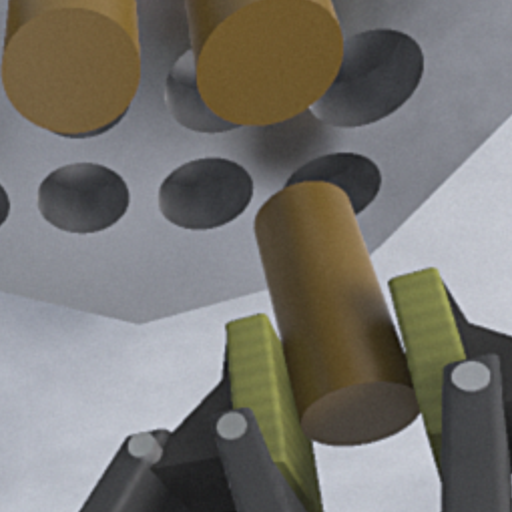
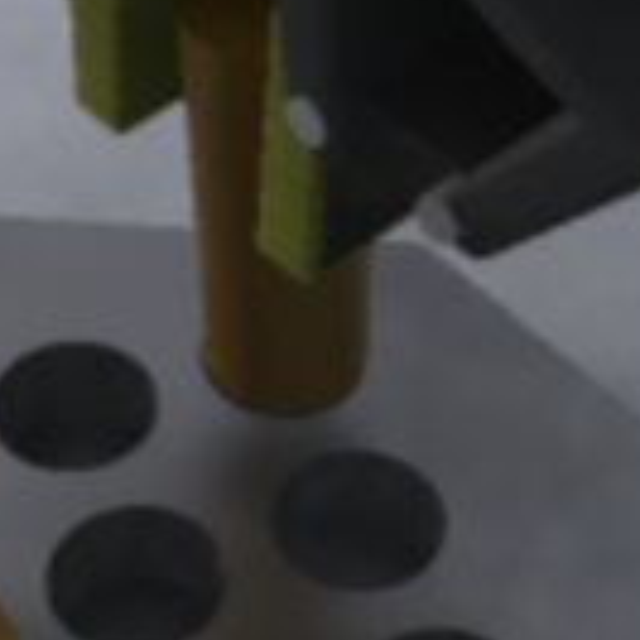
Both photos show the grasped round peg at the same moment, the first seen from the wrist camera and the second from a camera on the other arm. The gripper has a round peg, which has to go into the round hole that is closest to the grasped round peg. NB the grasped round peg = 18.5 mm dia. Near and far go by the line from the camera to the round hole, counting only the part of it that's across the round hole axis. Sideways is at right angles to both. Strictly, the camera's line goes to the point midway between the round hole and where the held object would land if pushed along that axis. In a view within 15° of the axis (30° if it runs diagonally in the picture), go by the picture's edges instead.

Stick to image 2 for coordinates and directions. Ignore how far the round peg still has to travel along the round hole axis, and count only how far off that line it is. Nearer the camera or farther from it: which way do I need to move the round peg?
Farther from it.
